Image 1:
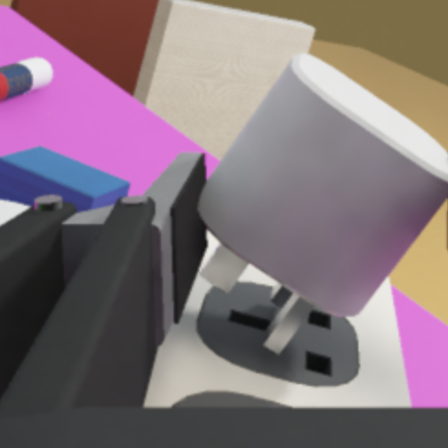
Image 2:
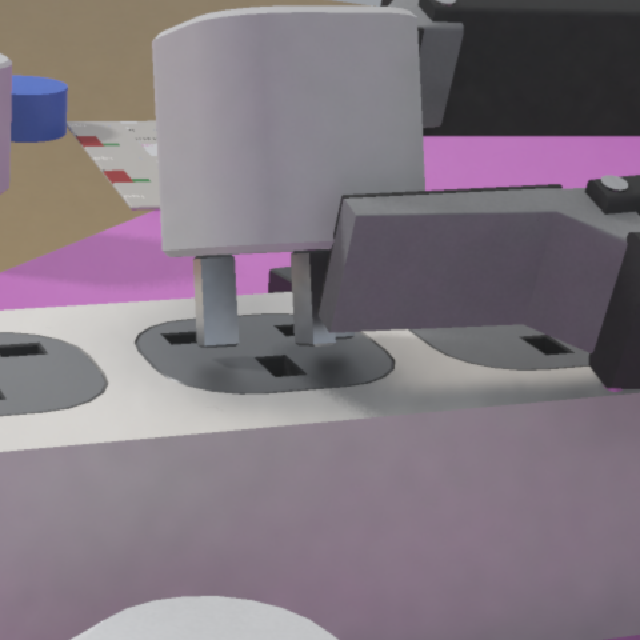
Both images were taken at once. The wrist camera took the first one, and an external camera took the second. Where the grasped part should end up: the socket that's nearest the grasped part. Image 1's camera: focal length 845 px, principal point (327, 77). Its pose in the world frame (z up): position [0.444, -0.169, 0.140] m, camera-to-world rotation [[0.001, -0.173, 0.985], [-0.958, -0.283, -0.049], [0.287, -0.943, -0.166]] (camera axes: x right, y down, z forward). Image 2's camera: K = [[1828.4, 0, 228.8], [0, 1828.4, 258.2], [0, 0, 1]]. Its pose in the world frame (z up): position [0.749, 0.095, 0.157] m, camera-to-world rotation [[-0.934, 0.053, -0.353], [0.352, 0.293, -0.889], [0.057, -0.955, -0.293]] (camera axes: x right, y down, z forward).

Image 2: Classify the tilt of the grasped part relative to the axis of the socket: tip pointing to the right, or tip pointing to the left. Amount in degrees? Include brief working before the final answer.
Tip at (297, 344)
50 mm back along its center line: (283, 52)
If it were straight, that would be at (318, 55)
The difference has a component of 35.5 px to the left
At about 5.99 px/mm, that's 35.5 / 5.99 = 5.9 mm
Its upper end leans asin(5.9 / 50) = 7° that way, so its tip points to the right
Answer: 7 deg right
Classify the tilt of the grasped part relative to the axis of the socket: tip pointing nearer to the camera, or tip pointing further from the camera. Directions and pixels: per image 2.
nearer
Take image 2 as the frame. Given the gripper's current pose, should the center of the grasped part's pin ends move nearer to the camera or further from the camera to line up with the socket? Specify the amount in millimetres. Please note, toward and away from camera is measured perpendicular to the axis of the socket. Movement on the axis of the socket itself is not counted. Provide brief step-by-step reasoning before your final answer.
Image 2: tip at (297, 344), socket at (264, 351)
Image 1: tip at (240, 299), socket at (280, 329)
Let g be the gap along the axis, d the offset away from image 2's camera, and s the offset to the right in image 2
s ≈ 5.7 mm
In image 2 it looks 1.5 mm out along the axis: 0.94 g + 0.34 d = 1.5
In image 1 it looks -10.9 mm across the axis (right is positive): 0.95 d - 0.32 s = -10.9
Solving: g = 5.1 mm, d = -9.6 mm
Answer: 9.6 mm further
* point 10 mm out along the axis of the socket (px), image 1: (292, 291)
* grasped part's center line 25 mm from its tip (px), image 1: (301, 216)
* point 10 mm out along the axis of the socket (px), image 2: (267, 297)
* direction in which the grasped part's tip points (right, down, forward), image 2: [0.05, 1.00, 0.00]
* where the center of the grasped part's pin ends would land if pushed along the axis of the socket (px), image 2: (295, 372)
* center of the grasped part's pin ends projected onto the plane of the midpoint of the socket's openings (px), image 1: (234, 319)
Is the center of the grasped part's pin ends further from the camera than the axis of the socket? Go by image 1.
no
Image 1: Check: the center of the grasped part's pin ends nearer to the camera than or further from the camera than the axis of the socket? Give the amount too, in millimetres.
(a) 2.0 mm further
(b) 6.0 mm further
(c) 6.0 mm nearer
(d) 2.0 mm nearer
d
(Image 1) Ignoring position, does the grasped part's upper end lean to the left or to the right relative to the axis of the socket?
right
